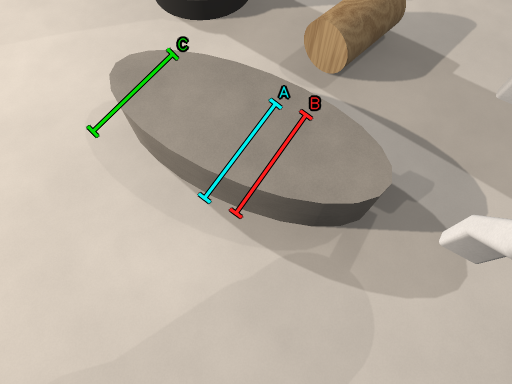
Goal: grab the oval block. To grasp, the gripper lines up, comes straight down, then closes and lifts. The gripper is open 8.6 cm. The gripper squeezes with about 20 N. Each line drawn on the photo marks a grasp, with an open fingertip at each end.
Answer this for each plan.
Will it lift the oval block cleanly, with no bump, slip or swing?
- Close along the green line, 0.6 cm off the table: No
